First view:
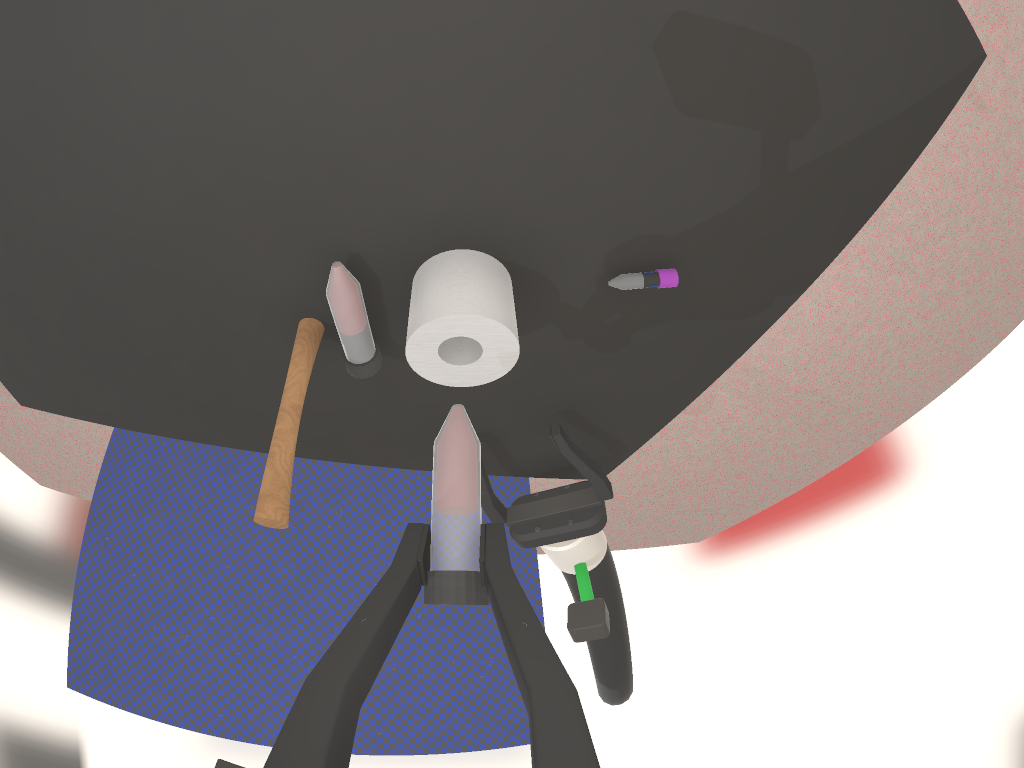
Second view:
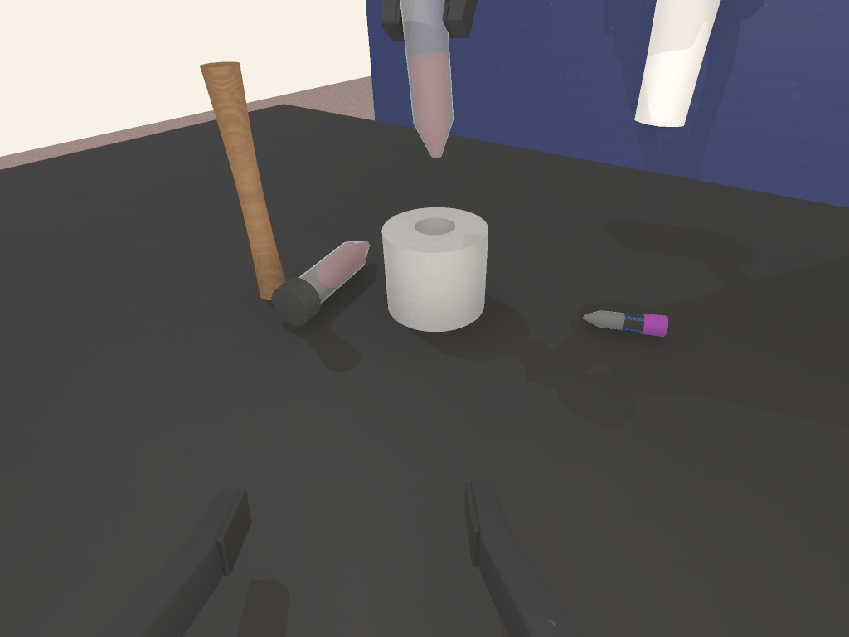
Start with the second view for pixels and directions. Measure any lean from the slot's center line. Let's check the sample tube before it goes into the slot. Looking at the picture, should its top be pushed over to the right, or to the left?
Right
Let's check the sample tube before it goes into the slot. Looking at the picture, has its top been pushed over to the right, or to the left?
Left
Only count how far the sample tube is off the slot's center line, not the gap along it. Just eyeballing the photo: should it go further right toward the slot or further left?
It should go further left.
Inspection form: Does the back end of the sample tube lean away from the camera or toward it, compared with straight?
The back end leans 4° toward the camera.
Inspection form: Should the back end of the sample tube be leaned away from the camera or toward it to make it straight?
The back end should be leaned 4° away from the camera.
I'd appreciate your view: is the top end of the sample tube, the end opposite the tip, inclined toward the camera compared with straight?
Yes
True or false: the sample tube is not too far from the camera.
False
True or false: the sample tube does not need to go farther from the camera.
True
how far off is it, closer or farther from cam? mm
farther, 6 mm
